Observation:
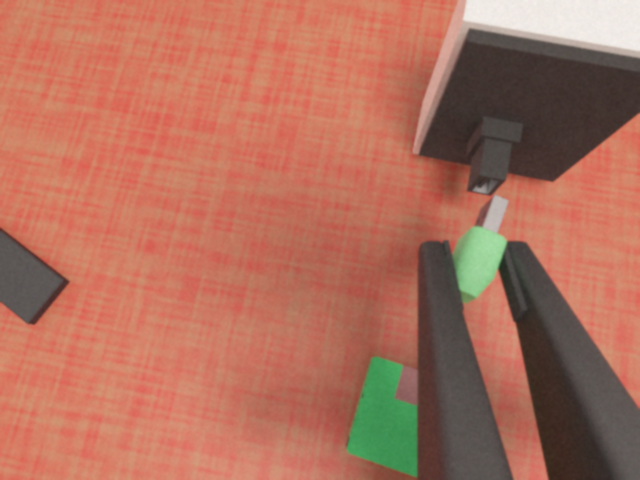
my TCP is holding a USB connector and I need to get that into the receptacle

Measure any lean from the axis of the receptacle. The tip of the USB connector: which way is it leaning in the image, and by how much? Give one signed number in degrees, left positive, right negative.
-9.7°

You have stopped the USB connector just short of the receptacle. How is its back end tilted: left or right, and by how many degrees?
Left, 9.7°

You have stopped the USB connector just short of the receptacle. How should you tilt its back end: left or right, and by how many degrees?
Right, 9.7°

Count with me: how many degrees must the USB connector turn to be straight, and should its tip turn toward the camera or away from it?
7.0 degrees, toward the camera.

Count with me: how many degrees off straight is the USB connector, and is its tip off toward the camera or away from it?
7.0 degrees, away from the camera.

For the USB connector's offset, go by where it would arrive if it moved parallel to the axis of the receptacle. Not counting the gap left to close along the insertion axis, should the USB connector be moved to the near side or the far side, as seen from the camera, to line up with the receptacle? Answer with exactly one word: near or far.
far

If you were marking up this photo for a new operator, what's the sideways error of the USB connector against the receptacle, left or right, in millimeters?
Right, 3.5 mm

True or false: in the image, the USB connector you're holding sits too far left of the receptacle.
False

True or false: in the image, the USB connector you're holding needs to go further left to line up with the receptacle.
True
